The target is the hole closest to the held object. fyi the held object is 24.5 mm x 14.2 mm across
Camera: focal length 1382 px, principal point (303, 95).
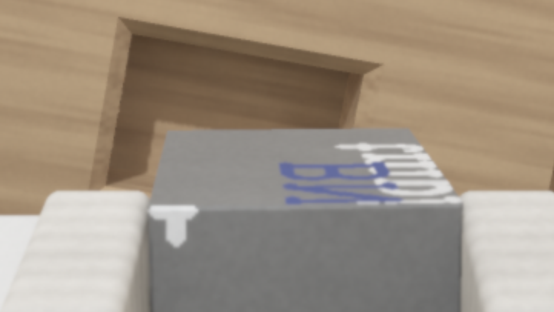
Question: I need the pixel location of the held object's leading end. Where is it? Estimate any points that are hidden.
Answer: (288, 197)

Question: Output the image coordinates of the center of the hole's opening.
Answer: (235, 133)

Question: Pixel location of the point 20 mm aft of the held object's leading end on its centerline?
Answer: (298, 247)

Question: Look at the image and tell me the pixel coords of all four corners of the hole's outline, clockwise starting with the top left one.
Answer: (131, 35), (366, 76), (336, 227), (104, 189)

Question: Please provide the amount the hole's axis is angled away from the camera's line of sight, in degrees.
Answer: 10

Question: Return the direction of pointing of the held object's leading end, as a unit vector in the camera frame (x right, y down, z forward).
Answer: [-0.05, -0.15, 0.99]

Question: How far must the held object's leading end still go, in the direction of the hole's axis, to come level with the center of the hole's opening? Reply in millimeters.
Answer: Can't tell exactly when looking along the axis: about 24 to 42 mm. A look from the side would help.

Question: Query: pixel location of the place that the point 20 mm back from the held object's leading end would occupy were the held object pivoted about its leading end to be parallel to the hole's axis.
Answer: (308, 246)

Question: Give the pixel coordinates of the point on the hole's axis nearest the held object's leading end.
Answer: (253, 192)

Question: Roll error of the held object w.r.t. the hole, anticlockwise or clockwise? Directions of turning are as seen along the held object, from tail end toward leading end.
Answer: Anticlockwise

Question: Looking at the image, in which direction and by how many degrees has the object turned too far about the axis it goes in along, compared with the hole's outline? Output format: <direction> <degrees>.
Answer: counterclockwise 11

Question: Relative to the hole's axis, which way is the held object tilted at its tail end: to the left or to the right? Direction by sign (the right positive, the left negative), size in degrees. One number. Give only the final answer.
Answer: -3

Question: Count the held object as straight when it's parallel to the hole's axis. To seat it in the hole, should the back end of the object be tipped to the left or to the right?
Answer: right

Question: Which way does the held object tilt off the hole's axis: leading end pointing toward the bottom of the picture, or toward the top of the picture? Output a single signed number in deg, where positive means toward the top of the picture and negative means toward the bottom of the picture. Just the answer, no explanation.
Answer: 0

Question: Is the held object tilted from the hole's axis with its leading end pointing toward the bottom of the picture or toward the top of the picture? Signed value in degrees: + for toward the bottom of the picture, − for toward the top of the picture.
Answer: 0

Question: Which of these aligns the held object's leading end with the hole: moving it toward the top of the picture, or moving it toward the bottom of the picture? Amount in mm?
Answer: 0.5 mm up

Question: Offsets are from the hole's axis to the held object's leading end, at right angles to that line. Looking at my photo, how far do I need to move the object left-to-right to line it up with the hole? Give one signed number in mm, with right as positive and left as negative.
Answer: -3.6 mm
